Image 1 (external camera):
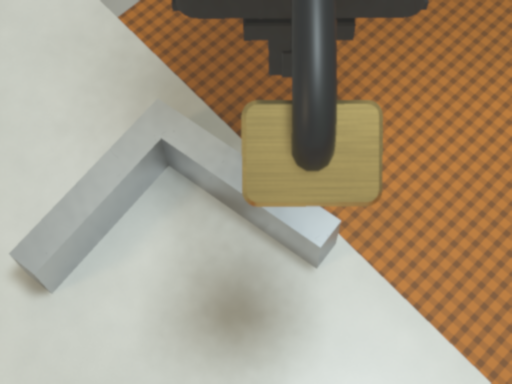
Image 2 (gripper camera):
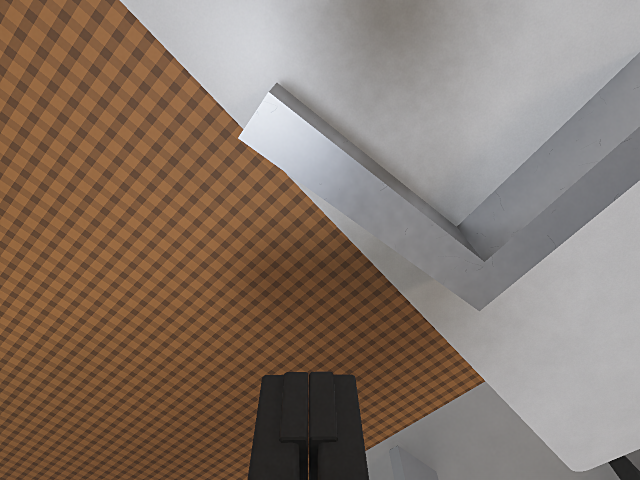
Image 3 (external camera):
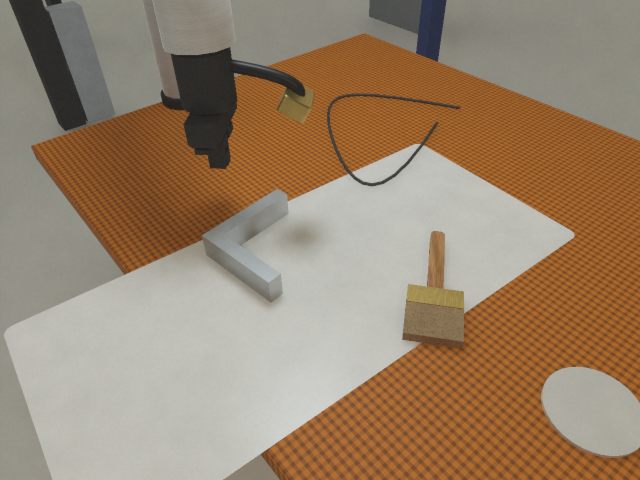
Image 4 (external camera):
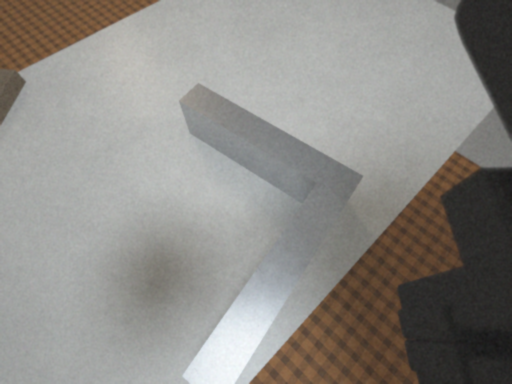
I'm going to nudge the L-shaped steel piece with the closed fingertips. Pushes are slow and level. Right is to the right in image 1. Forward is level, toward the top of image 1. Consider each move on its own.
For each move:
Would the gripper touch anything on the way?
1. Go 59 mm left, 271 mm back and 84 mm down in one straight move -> Yes.
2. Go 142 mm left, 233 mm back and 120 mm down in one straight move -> Yes.
